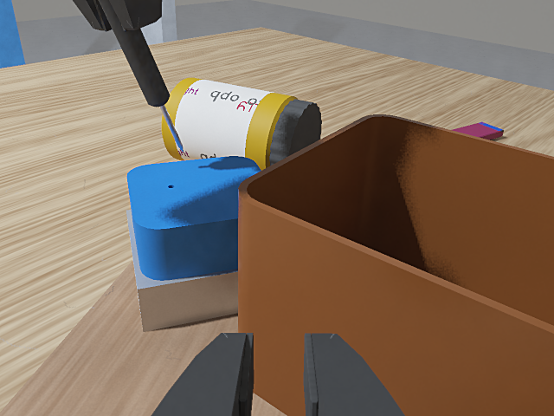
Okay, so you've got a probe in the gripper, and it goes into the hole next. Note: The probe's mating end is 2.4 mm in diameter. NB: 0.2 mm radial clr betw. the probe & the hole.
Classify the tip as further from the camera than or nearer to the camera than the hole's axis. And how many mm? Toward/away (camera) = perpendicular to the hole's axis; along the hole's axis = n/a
17.2 mm further

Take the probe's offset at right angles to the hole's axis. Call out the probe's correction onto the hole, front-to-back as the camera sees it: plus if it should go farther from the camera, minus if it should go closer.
-17.2 mm

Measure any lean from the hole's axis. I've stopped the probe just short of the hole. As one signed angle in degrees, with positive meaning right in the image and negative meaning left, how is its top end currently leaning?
-19.4°

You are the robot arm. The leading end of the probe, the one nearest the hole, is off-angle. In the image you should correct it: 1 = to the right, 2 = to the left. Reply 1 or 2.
2
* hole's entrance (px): (171, 186)
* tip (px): (183, 152)
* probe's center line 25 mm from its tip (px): (160, 102)
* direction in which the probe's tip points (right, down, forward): [0.28, 0.78, 0.56]
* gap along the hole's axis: 8.2 mm
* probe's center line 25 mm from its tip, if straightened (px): (179, 98)
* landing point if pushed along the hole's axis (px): (184, 168)
